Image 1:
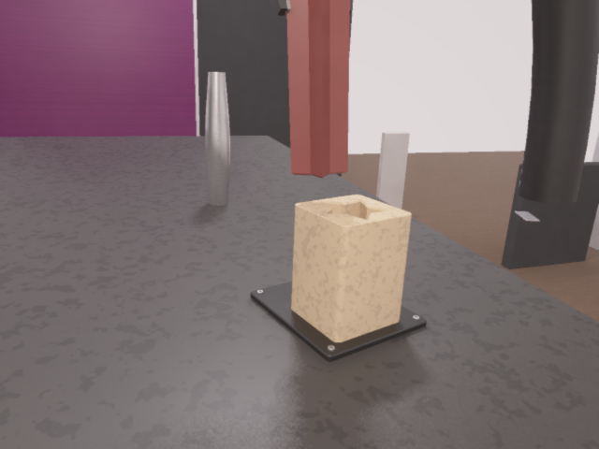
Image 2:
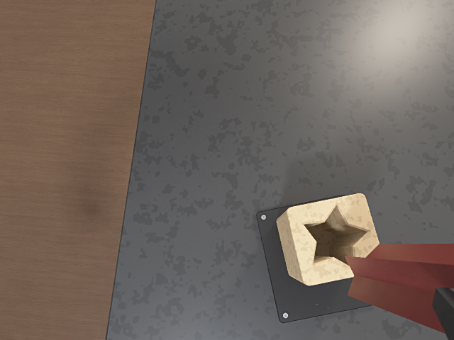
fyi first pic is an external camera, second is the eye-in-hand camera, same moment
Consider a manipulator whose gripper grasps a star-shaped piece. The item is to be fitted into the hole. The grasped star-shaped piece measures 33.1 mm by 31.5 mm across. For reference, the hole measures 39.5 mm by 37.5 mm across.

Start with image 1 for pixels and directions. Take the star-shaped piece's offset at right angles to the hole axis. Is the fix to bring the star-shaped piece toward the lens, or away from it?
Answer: Toward the lens, 12 mm.
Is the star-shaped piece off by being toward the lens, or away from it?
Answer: Away from the lens, 12 mm.
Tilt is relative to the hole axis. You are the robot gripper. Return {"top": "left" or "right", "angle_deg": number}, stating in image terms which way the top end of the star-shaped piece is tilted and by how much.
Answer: {"top": "left", "angle_deg": 3}
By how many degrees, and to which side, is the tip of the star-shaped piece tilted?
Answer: 3° to the right
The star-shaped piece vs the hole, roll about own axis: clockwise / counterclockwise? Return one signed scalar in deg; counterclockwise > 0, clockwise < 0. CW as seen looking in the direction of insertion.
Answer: -11
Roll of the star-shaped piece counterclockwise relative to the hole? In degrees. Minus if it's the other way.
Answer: -11
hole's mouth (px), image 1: [352, 208]
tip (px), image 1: [318, 172]
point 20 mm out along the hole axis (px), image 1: [355, 174]
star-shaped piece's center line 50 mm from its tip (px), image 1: [317, 84]
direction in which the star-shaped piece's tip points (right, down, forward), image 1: [0.02, 0.95, 0.32]
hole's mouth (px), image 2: [335, 238]
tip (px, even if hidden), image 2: [370, 275]
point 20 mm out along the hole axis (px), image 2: [344, 237]
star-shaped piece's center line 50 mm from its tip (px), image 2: [425, 285]
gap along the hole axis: 17 mm
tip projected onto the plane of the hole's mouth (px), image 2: [359, 273]
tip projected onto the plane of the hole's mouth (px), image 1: [317, 200]
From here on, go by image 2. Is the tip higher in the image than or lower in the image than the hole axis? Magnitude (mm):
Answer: lower, 20 mm
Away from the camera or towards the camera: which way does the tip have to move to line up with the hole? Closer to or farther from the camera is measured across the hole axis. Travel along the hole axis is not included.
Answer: towards
